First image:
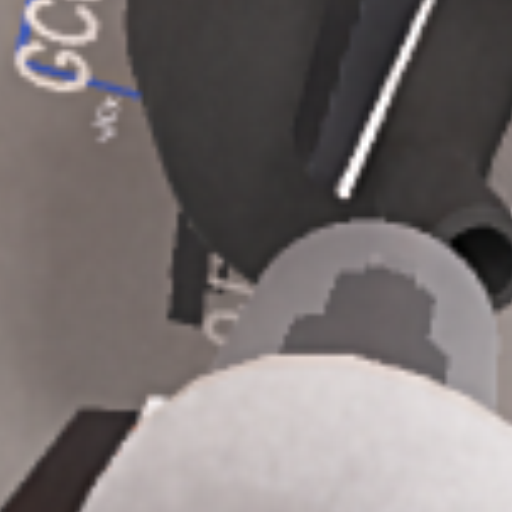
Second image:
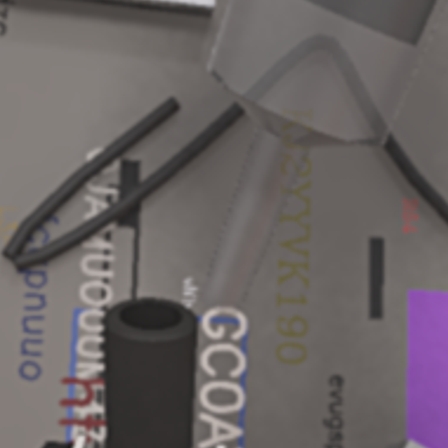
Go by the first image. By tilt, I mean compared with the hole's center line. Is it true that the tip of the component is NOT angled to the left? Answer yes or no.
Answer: yes
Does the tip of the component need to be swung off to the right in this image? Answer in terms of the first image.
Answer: No.
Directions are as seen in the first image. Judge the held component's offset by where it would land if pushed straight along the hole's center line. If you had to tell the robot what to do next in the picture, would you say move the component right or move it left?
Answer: I'd say move it right.
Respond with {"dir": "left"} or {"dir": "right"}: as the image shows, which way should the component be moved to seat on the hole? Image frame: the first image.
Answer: {"dir": "right"}
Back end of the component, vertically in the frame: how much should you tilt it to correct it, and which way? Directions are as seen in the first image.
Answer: 6°, down
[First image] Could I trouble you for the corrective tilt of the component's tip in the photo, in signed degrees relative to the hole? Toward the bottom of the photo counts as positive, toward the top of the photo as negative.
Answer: -6°
